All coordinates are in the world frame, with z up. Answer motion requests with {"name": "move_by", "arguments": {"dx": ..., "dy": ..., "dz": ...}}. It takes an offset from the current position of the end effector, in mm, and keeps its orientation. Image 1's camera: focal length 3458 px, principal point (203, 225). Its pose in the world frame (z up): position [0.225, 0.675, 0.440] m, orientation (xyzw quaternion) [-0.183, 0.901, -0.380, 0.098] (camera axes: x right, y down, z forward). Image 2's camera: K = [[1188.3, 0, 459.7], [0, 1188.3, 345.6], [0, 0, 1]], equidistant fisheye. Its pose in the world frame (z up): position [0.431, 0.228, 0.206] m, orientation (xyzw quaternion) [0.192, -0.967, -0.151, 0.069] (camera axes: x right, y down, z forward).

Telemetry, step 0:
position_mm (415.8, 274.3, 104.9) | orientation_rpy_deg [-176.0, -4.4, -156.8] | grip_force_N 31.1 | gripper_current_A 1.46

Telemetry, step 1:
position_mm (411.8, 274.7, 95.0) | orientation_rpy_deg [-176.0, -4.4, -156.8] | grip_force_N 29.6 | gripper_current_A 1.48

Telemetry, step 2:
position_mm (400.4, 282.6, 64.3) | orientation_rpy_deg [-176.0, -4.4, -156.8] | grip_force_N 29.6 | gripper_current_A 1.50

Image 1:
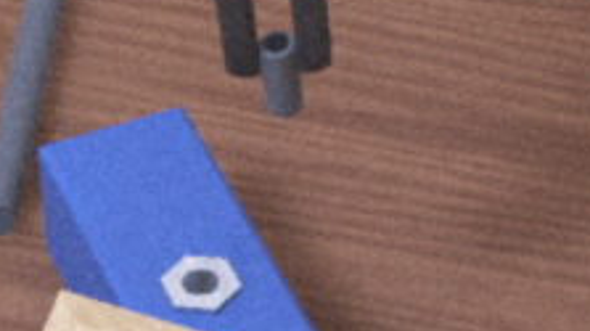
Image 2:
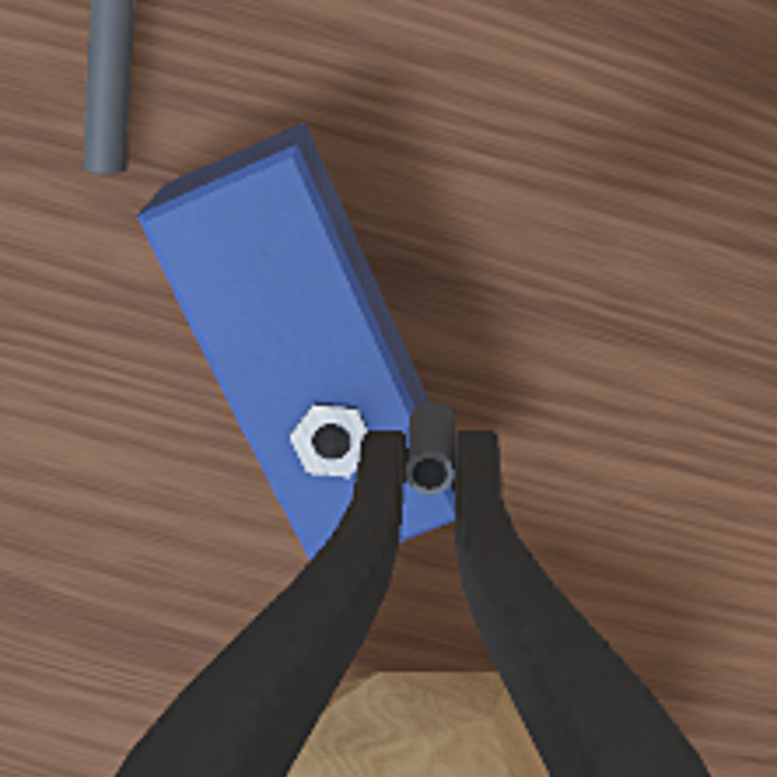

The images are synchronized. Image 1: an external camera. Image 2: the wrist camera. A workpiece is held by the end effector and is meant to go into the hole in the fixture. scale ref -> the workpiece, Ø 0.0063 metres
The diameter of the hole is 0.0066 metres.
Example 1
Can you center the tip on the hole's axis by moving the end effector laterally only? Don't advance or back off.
{"name": "move_by", "arguments": {"dx": 8.2, "dy": 18.9, "dz": 0.0}}
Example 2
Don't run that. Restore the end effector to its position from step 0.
{"name": "move_by", "arguments": {"dx": 15.4, "dy": -8.3, "dz": 40.6}}
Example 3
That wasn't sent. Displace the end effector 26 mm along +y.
{"name": "move_by", "arguments": {"dx": 0.0, "dy": 26.0, "dz": 0.0}}
